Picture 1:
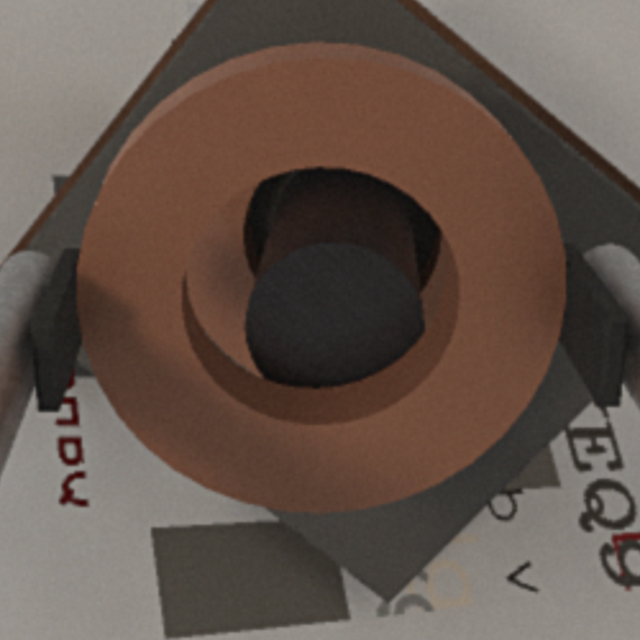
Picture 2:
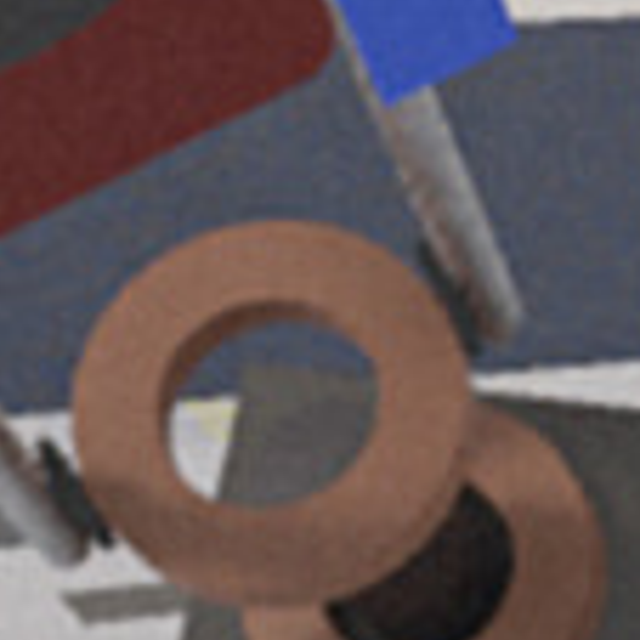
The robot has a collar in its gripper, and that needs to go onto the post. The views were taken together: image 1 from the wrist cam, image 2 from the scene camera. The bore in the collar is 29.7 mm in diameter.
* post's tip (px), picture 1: [334, 329]
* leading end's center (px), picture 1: [316, 270]
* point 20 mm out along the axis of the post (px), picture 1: [328, 394]
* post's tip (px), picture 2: [328, 472]
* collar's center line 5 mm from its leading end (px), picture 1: [318, 286]
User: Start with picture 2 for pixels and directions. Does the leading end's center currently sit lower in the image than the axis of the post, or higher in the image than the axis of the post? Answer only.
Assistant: higher
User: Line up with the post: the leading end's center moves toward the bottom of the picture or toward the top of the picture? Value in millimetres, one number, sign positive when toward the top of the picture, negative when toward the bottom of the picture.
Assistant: -5.9
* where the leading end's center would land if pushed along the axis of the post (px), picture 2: [289, 433]
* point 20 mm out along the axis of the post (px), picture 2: [281, 421]
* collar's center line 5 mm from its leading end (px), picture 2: [274, 413]
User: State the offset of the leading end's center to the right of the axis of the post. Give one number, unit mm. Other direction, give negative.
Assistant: -5.8
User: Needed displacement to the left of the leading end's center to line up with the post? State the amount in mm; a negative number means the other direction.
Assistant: -5.8
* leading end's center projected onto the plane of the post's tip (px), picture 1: [317, 263]
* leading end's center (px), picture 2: [282, 425]
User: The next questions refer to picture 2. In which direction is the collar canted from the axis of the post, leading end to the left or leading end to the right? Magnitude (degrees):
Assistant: left, 6°
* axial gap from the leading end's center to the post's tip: 3.0 mm
